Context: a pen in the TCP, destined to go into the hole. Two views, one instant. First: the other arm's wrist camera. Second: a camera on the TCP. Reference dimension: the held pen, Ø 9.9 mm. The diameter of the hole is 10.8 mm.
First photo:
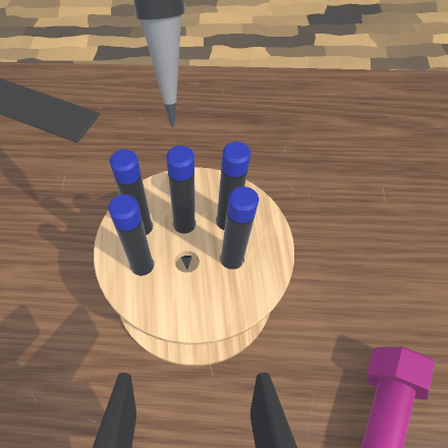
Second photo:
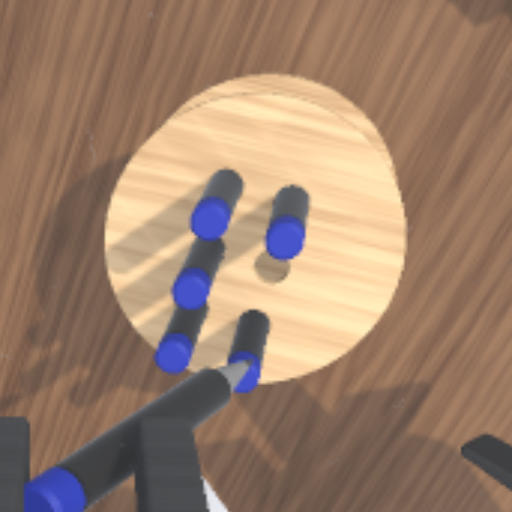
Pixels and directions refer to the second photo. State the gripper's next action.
Tilt the pen's rear end 21° to the right, pivoting on its leading end. Move the pen 2 mm nearer to the camera. Then guide it straight in.
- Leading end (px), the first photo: [172, 126]
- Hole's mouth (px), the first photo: [187, 261]
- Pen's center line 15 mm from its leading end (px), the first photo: [164, 51]
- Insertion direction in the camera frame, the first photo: [0.02, 0.36, 0.93]
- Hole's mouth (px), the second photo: [271, 266]
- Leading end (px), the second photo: [251, 360]
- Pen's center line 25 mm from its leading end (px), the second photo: [202, 394]
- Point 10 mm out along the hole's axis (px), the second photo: [269, 277]
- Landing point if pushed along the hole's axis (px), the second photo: [270, 271]
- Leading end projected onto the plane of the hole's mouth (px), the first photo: [183, 262]
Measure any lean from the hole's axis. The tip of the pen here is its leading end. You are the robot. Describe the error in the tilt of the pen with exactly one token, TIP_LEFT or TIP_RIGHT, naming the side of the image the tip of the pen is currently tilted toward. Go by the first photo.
TIP_RIGHT
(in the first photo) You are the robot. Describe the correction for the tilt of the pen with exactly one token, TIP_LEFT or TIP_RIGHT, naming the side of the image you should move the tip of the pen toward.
TIP_LEFT
